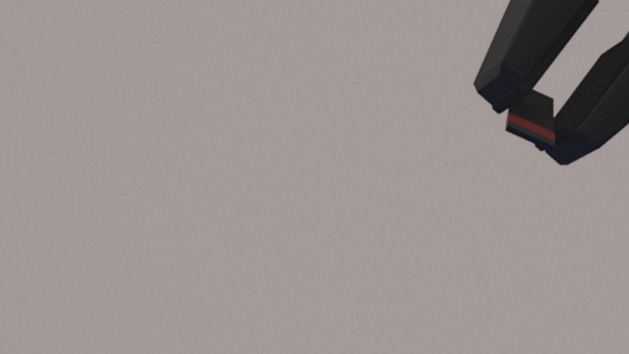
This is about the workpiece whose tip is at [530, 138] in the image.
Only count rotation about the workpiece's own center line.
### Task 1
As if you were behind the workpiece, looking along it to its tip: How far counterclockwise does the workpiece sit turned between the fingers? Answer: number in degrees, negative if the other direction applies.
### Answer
-17

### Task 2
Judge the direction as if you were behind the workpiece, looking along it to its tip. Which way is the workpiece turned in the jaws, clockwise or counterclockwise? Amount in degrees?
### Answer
17° clockwise
